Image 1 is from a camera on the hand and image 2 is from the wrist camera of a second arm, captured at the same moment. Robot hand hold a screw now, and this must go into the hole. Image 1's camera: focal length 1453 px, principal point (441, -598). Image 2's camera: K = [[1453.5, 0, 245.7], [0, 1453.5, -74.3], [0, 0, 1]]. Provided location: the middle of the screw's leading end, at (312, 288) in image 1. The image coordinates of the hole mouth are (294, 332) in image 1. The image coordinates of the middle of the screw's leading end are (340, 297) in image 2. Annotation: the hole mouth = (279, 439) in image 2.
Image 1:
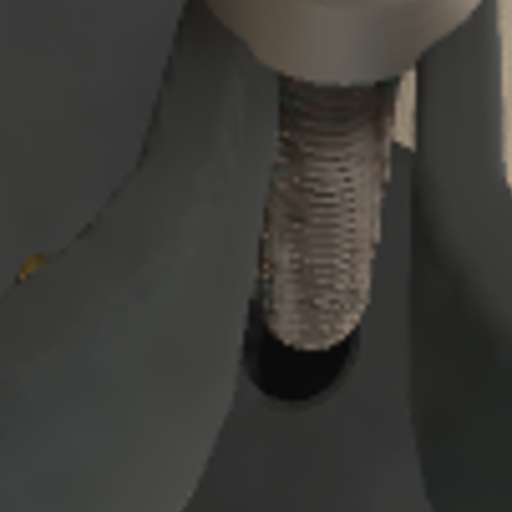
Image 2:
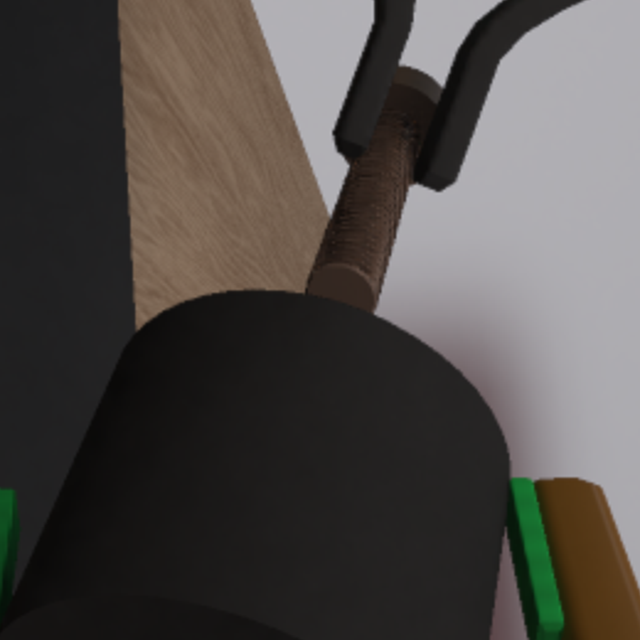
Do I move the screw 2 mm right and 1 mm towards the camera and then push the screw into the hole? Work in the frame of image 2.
No. That move goes the wrong way. Swing the screw's rear end 16° towards the camera, pivoting on its tip. Shift the screw 2 mm left and 1 mm towards the camera. Then slide it straight in.

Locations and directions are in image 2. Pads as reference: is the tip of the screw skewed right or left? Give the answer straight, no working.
Left
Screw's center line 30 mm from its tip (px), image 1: (332, 72)
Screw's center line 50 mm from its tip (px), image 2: (398, 117)
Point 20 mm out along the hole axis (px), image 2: (325, 288)
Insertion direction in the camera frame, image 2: [-0.26, 0.50, -0.82]
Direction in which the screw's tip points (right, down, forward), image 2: [-0.22, 0.26, -0.94]
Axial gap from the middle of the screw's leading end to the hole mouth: 21 mm
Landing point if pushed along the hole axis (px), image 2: (294, 455)
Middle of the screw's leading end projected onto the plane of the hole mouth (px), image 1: (319, 314)
